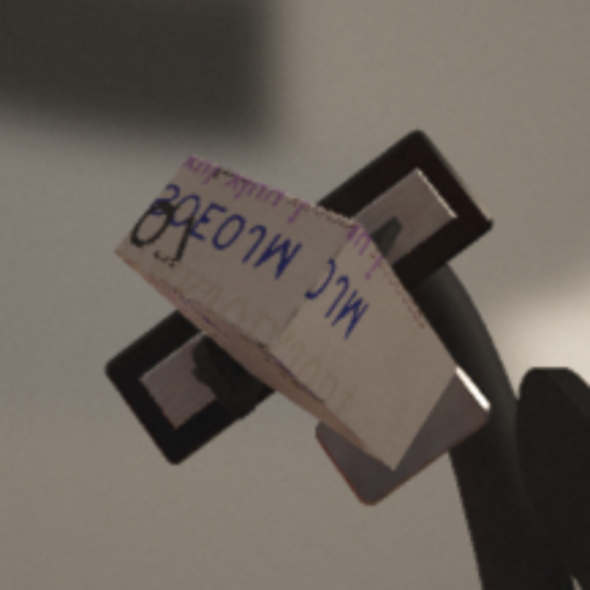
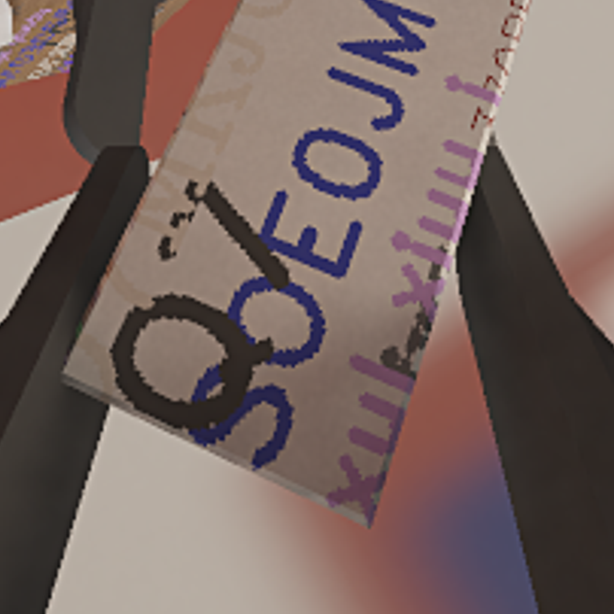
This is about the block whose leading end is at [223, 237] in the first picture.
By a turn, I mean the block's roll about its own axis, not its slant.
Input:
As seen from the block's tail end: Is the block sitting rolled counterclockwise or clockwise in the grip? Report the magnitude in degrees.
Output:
Clockwise, 22 degrees

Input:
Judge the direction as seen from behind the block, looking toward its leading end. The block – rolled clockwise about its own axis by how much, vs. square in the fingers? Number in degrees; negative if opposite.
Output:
22

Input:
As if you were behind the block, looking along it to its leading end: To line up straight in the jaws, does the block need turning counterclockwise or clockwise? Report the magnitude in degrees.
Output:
Counterclockwise, 22 degrees
